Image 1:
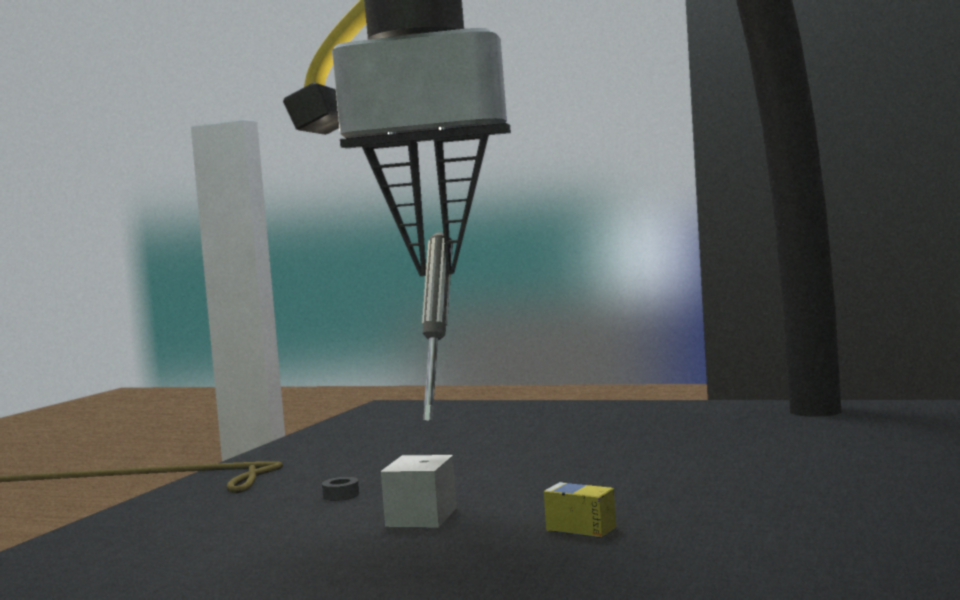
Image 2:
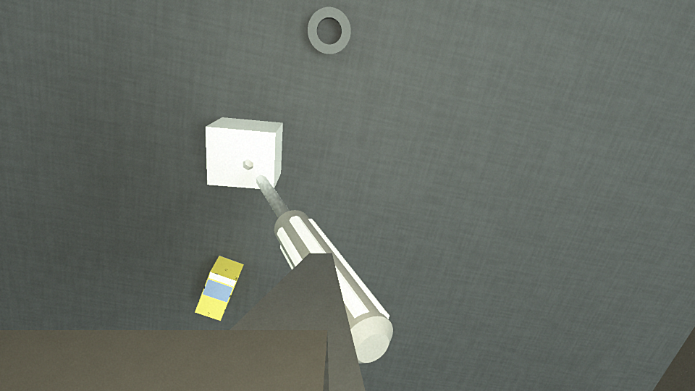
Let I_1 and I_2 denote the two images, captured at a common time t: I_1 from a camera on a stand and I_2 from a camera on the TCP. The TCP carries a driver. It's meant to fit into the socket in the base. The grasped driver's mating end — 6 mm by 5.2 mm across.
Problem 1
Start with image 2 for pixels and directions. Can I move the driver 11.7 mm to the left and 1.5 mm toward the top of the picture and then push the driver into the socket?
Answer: No. Swing the driver's back end 22 deg to the left and 4 deg toward the top of the picture, pivoting on its tip. Twist it 6 deg clockwise, as seen from its back end. Then make that move, and guide it straight in.
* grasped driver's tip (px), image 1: (427, 420)
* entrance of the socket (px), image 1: (424, 461)
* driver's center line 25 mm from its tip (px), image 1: (430, 383)
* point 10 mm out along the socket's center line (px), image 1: (423, 445)
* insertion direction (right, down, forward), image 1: [0.07, 0.99, 0.07]
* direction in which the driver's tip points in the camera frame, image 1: [-0.06, 0.95, -0.29]
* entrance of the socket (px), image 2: (247, 165)
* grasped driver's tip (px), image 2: (260, 179)
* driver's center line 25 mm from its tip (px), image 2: (272, 196)
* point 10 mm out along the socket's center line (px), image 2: (244, 169)
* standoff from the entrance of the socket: 23.7 mm
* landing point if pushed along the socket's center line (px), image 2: (267, 167)
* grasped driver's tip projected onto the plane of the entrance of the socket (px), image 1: (430, 456)

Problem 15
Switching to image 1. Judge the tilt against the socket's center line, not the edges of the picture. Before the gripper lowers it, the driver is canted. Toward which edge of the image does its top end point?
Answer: Right

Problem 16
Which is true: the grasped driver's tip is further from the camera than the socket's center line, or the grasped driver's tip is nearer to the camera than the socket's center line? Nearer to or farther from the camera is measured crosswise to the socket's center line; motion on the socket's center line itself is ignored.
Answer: further
